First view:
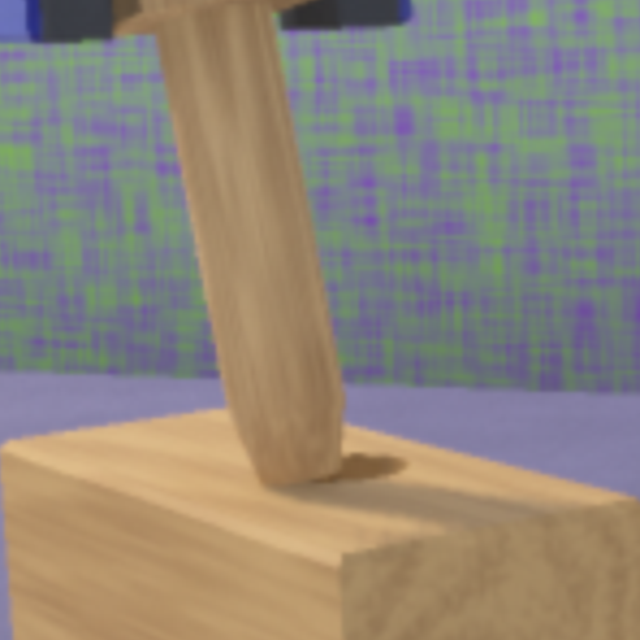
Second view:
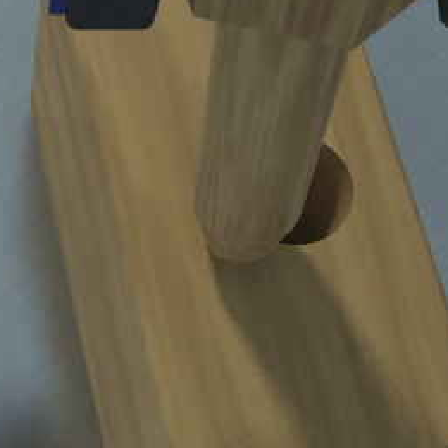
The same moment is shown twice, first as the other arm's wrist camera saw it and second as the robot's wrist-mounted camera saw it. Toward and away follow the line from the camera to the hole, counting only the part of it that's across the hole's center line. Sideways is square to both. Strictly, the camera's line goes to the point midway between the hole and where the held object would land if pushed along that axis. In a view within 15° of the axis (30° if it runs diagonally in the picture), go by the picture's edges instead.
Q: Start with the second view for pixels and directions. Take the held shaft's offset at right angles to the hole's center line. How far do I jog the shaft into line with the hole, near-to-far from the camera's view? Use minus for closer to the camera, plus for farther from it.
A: +11.5 mm
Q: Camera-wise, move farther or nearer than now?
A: Farther
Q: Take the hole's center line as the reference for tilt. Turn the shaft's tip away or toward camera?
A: away
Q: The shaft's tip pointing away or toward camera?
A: toward
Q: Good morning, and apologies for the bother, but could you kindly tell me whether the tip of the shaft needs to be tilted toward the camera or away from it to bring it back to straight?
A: Away
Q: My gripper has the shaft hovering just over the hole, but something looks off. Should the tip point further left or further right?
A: Further left.
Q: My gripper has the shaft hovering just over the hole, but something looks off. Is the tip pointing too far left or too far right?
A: Too far right.
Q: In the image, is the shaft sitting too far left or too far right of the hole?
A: Left
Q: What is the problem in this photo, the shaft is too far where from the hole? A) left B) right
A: A
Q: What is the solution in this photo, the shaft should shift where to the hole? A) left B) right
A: B
